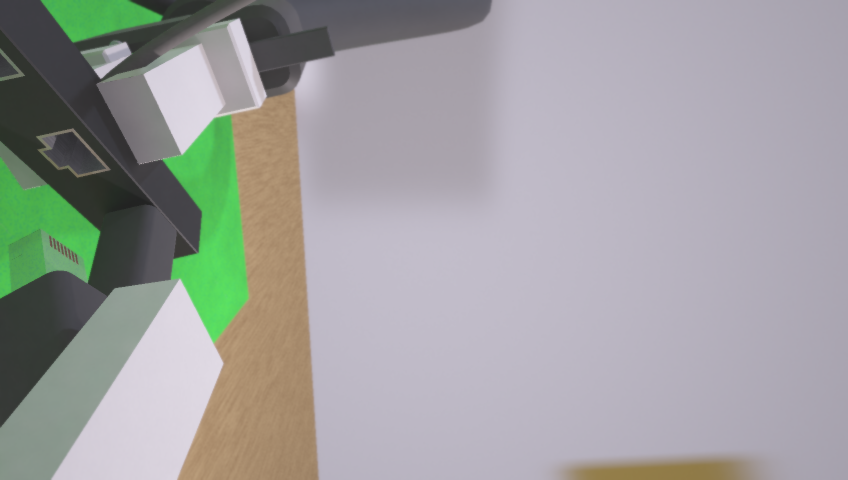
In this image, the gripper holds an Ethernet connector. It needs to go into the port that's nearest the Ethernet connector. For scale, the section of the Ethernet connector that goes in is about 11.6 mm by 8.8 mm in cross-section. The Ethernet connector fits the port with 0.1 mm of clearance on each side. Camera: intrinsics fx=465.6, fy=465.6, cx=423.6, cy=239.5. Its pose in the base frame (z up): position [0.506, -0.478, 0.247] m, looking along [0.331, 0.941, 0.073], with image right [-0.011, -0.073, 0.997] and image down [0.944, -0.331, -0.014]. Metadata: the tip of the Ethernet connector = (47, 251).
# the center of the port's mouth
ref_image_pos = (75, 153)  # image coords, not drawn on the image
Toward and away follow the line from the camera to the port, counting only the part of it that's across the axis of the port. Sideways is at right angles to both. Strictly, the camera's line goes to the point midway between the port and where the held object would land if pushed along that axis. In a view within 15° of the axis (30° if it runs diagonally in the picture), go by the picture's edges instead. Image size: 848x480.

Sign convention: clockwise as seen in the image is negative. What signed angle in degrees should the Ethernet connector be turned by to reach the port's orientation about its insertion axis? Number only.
-4
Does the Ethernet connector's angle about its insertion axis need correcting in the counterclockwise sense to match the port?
No.
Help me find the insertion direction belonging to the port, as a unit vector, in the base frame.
[-0.54, 0.83, -0.16]
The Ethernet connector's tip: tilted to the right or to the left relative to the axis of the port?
Left
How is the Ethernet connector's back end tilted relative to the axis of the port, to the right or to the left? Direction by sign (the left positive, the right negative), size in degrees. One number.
-13
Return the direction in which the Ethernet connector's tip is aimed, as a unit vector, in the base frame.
[-0.43, 0.77, -0.48]
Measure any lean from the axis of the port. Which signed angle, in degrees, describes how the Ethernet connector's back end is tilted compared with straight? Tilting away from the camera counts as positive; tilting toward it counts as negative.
-15°
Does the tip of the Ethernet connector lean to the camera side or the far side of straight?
It leans to the far side, by 15°.
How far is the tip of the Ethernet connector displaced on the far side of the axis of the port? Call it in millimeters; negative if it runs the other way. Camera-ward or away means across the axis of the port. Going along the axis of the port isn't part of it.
+6.6
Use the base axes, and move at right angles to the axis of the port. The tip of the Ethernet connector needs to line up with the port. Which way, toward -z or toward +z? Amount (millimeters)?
+z, 3.3 mm
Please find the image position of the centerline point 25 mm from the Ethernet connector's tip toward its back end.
(59, 341)
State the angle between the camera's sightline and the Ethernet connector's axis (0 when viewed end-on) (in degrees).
42°
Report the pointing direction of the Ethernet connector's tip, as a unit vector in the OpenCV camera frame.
[-0.53, -0.65, 0.55]
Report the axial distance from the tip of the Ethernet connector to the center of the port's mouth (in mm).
24.1 mm
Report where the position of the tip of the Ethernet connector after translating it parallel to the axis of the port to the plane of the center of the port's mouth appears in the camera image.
(73, 173)
